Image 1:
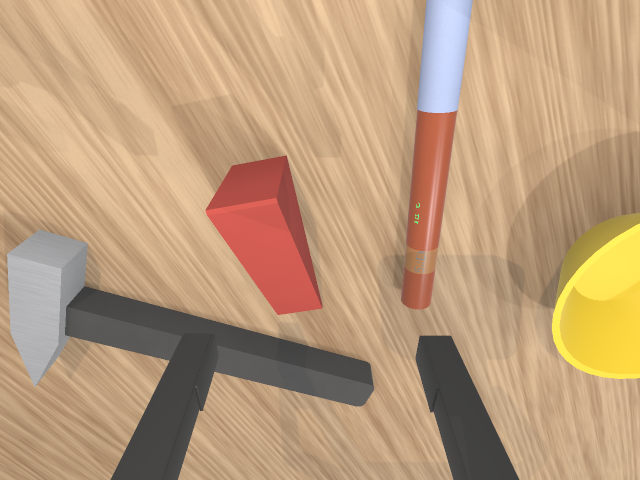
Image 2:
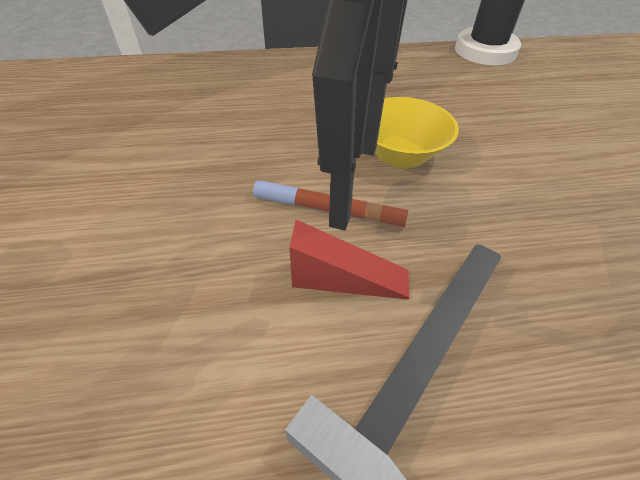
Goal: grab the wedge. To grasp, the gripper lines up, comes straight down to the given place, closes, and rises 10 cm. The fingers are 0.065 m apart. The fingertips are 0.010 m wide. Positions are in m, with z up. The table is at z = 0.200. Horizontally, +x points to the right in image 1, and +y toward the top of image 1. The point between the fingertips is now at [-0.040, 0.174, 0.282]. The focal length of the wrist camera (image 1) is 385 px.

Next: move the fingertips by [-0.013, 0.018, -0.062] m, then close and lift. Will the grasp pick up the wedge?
Yes.

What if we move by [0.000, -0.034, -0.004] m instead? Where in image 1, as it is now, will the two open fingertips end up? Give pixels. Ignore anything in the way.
[231, 404] and [403, 405]

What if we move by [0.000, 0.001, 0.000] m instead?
[216, 342] and [417, 344]

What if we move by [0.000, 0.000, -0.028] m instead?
[234, 291] and [401, 293]

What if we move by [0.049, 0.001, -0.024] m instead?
[361, 297] and [533, 298]

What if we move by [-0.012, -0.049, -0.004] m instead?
[204, 429] and [368, 430]

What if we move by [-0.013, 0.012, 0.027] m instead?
[131, 389] and [394, 391]

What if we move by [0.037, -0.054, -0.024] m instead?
[328, 395] and [473, 396]

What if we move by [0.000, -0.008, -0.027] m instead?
[235, 309] and [399, 310]
